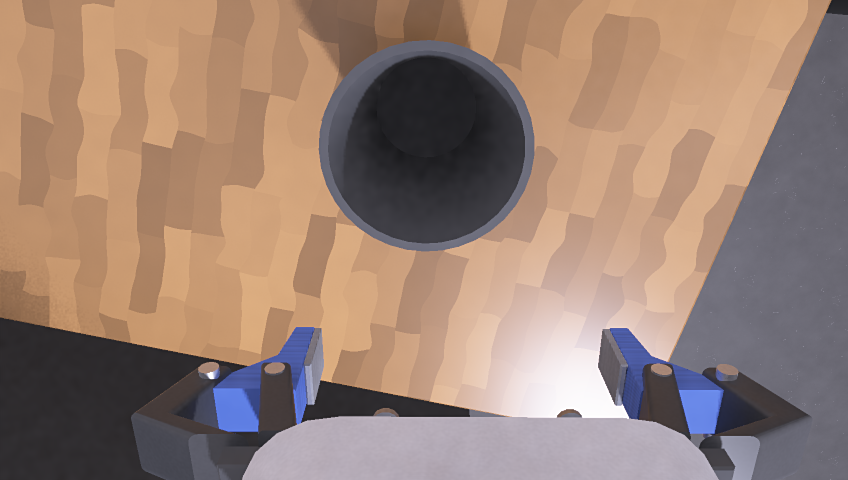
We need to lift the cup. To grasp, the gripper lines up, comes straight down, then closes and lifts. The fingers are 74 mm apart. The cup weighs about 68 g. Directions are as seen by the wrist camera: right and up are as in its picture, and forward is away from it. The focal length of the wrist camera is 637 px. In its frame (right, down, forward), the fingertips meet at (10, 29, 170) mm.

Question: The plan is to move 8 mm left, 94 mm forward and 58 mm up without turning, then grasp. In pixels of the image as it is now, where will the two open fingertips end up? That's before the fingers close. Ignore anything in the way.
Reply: (340, 169) and (518, 170)

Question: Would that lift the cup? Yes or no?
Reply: No

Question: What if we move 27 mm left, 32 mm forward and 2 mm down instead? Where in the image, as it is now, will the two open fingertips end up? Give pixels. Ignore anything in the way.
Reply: (255, 334) and (487, 335)

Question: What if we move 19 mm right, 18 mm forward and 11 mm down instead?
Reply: (398, 374) and (648, 375)

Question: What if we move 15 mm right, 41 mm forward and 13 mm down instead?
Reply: (388, 364) and (611, 365)

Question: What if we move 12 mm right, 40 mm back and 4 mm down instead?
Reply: (352, 401) and (715, 402)

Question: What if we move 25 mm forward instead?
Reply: (336, 333) and (577, 333)

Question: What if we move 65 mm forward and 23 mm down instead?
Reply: (350, 380) and (551, 381)

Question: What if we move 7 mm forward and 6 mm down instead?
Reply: (325, 364) and (591, 365)
